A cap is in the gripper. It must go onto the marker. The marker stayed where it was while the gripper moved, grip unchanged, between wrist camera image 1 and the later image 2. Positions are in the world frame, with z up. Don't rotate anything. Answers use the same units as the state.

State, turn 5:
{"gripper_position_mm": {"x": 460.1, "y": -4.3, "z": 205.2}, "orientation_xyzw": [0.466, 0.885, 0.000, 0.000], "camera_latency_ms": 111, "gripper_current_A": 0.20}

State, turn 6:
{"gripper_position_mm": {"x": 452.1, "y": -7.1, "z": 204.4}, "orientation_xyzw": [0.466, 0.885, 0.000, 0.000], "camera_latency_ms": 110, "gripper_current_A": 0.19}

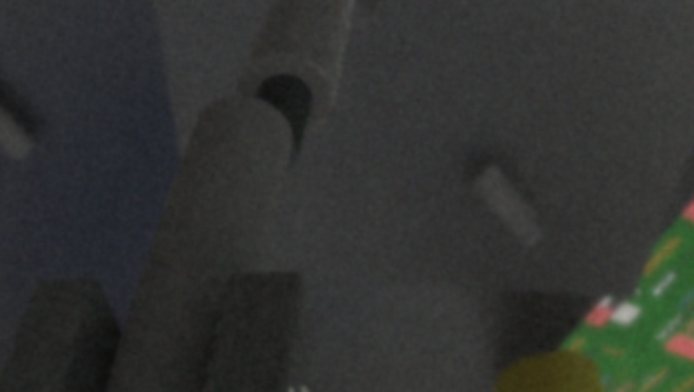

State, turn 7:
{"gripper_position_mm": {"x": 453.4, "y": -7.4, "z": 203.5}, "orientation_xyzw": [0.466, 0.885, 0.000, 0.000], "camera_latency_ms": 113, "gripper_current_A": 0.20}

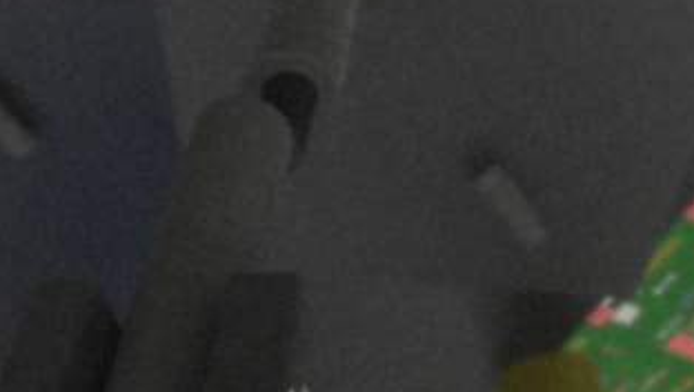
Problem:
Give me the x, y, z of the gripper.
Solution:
{"x": 453.4, "y": -7.4, "z": 203.5}
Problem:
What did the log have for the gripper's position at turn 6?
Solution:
{"x": 452.1, "y": -7.1, "z": 204.4}
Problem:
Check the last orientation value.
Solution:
[0.466, 0.885, 0.000, 0.000]
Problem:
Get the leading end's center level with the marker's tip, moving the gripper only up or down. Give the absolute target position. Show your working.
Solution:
Now at {"x": 453.4, "y": -7.4, "z": 203.5}
Move by {"x": 0.0, "y": 0.0, "z": -0.4}
x: 453.4 + 0.0 = 453.4
y: -7.4 + 0.0 = -7.4
z: 203.5 - 0.4 = 203.1
So: {"x": 453.4, "y": -7.4, "z": 203.1}
